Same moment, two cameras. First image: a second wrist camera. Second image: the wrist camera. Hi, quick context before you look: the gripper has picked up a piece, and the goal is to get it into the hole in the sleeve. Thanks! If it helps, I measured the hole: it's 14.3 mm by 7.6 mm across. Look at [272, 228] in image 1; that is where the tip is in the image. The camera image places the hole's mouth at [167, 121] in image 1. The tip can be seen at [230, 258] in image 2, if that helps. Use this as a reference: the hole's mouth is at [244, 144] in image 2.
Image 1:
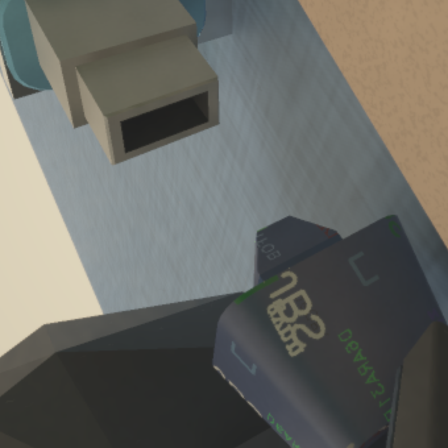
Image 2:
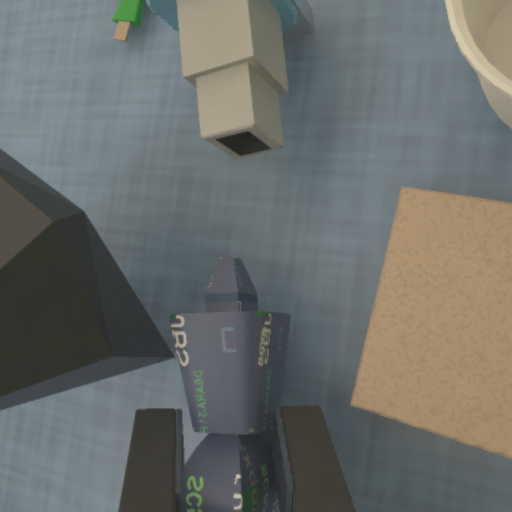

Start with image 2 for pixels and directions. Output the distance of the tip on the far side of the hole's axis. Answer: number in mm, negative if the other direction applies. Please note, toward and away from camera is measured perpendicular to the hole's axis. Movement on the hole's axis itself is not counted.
+9.9
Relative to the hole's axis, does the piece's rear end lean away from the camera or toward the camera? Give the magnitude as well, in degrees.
Away, 1.4°
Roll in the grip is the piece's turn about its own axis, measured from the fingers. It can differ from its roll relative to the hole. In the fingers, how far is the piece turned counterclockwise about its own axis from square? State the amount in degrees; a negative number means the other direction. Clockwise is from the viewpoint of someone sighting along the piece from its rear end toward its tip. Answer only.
+22.3
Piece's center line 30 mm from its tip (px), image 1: [376, 384]
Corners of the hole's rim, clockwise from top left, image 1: [120, 121], [207, 90], [209, 121], [125, 153]
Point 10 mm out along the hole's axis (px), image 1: [192, 160]
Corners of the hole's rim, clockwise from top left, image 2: [214, 139], [248, 130], [272, 148], [240, 156]
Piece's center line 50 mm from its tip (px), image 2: [240, 492]
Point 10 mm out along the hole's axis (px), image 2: [248, 188]
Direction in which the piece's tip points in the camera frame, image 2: [-0.02, -0.99, 0.16]
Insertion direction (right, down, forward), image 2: [-0.07, -0.98, 0.19]
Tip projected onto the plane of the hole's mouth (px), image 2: [221, 160]
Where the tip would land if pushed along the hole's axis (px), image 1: [210, 139]
